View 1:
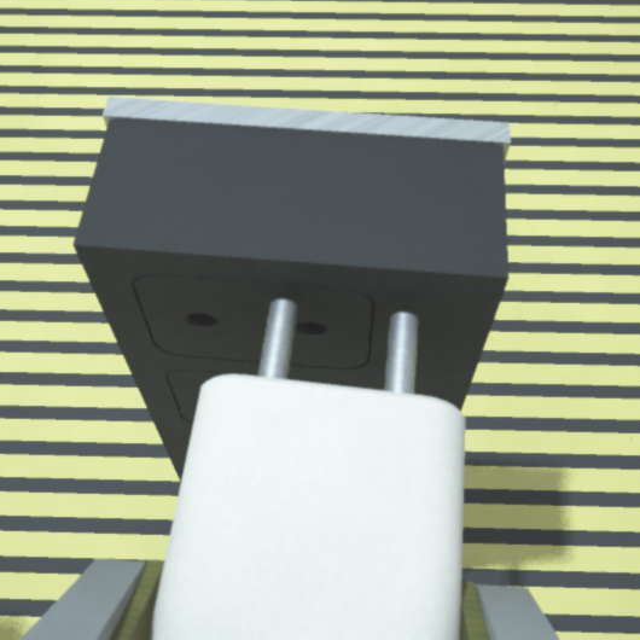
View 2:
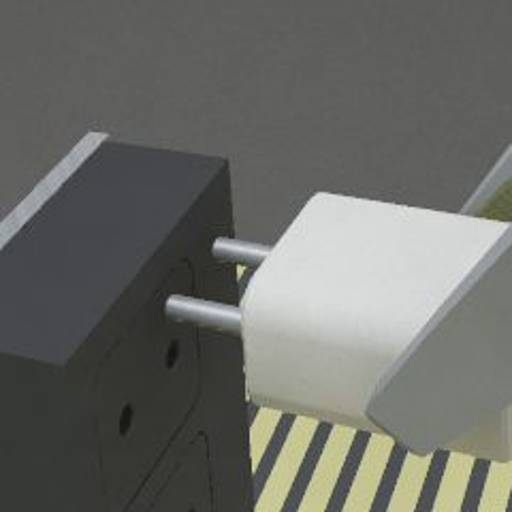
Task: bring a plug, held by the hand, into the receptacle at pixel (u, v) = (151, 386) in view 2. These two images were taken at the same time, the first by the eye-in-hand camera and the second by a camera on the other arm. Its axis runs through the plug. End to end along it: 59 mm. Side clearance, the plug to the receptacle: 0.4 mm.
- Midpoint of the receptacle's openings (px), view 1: (256, 325)
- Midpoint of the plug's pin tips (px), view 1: (344, 310)
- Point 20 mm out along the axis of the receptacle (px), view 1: (240, 439)
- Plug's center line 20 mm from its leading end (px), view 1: (329, 434)
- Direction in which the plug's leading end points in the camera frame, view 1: [0.12, -0.81, 0.57]
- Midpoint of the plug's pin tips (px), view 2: (192, 276)
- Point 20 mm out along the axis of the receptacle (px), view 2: (262, 410)
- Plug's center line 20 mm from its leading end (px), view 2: (301, 298)
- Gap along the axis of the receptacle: 2 mm
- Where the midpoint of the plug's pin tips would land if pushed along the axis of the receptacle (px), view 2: (180, 274)
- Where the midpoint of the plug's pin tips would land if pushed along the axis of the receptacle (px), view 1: (345, 296)
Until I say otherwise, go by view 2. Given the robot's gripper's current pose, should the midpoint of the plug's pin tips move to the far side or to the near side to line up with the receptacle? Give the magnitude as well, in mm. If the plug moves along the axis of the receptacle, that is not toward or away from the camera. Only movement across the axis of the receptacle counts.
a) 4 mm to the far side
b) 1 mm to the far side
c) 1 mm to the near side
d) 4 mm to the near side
d
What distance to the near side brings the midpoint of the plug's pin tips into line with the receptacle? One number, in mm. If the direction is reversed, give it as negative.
4
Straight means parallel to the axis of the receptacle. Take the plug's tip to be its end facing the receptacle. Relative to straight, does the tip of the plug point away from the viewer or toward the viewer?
away
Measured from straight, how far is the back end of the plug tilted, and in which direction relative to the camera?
1.6°, toward the camera
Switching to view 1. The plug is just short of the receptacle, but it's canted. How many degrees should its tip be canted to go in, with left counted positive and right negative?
+1.9°
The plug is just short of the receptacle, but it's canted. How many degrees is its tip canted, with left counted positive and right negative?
-1.9°
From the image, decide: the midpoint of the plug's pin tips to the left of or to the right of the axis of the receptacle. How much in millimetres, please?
Right, 14 mm
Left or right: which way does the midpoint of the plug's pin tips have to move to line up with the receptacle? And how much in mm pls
Left, 14 mm
